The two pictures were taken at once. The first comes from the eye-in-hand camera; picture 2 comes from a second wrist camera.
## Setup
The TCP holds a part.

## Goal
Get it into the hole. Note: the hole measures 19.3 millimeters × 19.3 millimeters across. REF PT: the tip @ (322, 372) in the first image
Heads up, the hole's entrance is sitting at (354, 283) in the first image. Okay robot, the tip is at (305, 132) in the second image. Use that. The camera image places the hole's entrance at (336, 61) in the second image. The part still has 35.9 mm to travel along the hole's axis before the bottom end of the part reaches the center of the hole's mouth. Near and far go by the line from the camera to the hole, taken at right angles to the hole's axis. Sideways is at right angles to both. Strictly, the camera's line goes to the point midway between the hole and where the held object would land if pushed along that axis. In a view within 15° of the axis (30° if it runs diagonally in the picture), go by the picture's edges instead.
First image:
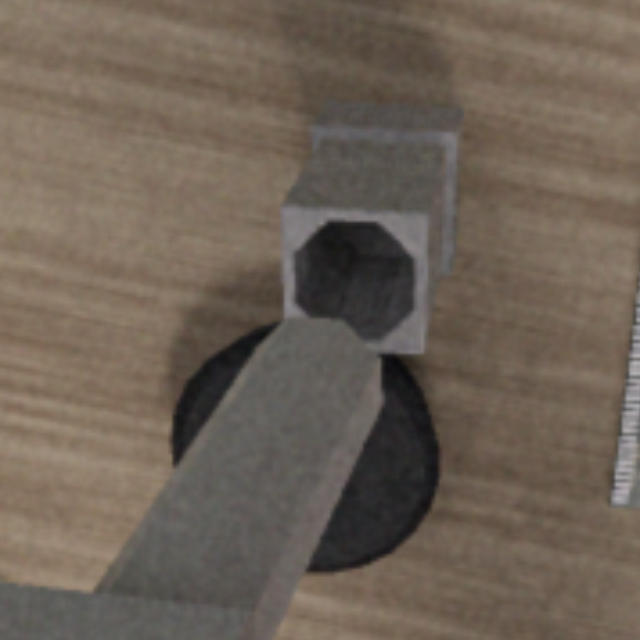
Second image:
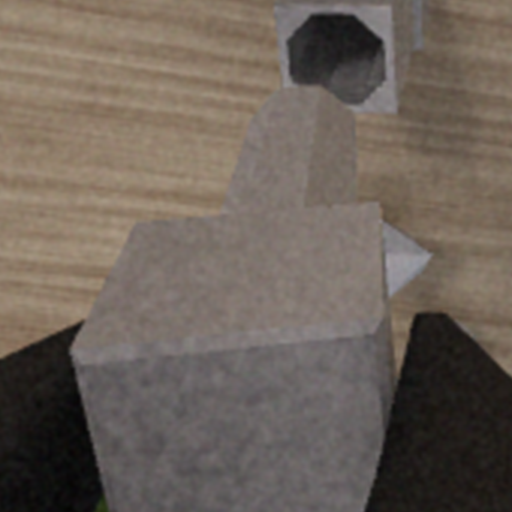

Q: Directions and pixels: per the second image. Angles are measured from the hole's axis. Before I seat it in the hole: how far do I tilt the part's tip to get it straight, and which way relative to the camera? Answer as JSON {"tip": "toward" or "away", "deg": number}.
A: {"tip": "toward", "deg": 8}
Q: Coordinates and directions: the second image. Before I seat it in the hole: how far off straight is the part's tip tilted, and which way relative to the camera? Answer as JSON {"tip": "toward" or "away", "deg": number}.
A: {"tip": "away", "deg": 8}
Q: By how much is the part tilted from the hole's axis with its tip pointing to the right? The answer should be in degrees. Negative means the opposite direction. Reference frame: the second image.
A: -4
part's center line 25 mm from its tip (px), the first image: (266, 470)
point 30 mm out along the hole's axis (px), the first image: (328, 354)
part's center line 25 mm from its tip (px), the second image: (297, 185)
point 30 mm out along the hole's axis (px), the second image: (311, 120)
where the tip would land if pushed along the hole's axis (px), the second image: (336, 60)
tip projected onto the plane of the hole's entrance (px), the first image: (354, 284)
